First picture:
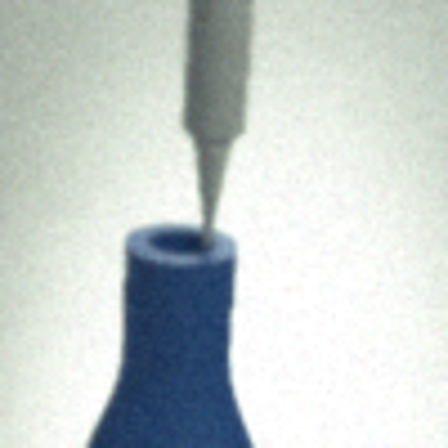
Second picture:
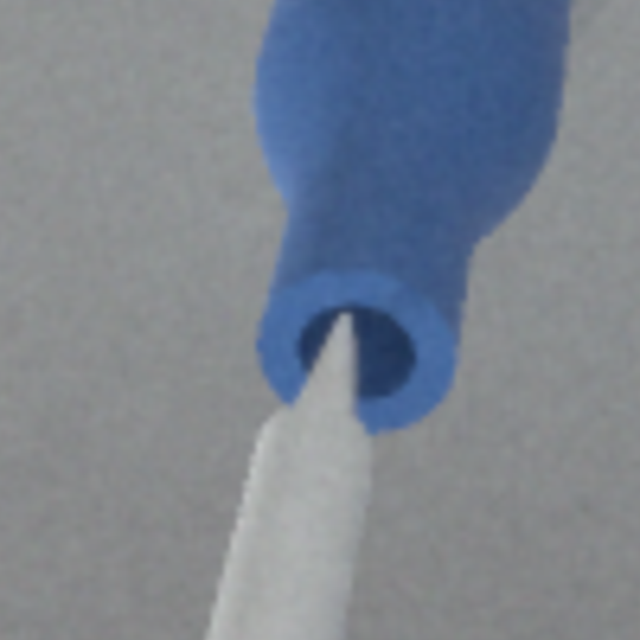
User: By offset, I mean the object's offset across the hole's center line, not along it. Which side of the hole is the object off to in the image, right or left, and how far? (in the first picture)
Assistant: Right, 3.4 mm
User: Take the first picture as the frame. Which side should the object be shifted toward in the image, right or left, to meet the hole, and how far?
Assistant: Left, 3.4 mm
